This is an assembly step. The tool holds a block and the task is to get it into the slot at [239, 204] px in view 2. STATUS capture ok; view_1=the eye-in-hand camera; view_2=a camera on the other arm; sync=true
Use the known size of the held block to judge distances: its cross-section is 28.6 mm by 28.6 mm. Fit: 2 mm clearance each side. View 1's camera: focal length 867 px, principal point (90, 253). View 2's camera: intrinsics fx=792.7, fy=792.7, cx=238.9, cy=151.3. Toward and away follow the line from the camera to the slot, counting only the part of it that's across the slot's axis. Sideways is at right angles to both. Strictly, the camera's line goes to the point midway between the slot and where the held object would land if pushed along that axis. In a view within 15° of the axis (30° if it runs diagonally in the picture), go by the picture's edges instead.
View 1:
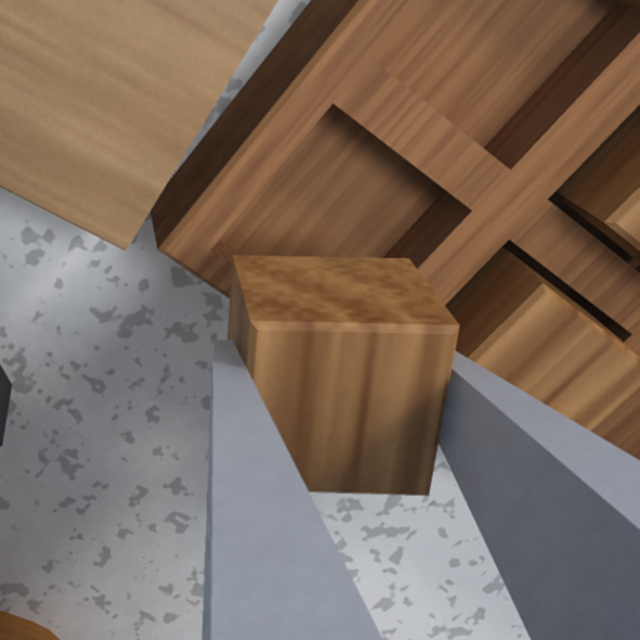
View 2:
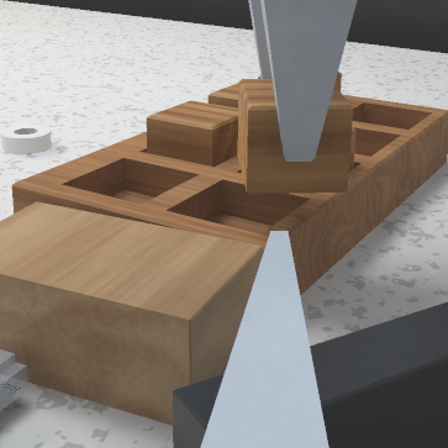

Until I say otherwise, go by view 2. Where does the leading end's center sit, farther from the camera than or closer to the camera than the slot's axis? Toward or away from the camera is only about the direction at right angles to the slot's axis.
Closer
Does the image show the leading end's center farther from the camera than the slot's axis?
No
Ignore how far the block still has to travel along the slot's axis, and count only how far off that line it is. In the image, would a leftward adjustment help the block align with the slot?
Yes
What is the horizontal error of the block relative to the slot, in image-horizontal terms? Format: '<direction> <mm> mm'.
right 14.8 mm
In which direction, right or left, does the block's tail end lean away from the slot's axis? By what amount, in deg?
0.0°
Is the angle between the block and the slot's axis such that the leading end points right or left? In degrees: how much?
0.0°
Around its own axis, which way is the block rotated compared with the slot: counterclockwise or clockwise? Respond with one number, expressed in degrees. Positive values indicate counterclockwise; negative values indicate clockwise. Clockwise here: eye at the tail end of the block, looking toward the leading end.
35.7
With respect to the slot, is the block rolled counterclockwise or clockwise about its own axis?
Counterclockwise
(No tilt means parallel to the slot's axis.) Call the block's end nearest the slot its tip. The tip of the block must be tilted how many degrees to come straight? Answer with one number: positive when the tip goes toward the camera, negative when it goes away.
+2.8°
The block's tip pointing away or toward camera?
away
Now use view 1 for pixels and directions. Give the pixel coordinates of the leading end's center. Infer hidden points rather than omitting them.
(311, 332)
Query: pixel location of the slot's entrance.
(340, 230)
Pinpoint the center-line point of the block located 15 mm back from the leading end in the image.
(328, 376)
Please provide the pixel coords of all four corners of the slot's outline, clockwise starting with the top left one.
(333, 103), (472, 210), (346, 344), (210, 250)
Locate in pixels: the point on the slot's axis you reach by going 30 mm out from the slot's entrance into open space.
(395, 304)
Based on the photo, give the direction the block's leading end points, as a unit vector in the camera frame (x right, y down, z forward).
[0.05, -0.38, 0.93]
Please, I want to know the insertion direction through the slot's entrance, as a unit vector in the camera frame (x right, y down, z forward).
[0.00, -0.38, 0.92]
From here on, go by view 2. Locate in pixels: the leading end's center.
(289, 175)
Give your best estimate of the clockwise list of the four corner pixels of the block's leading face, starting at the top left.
(240, 159), (325, 158), (343, 192), (249, 194)
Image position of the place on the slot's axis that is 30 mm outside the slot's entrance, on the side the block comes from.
(241, 110)
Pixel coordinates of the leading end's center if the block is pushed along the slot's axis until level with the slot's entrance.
(288, 211)
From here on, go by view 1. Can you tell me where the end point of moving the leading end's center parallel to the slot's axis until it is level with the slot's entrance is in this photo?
(296, 302)
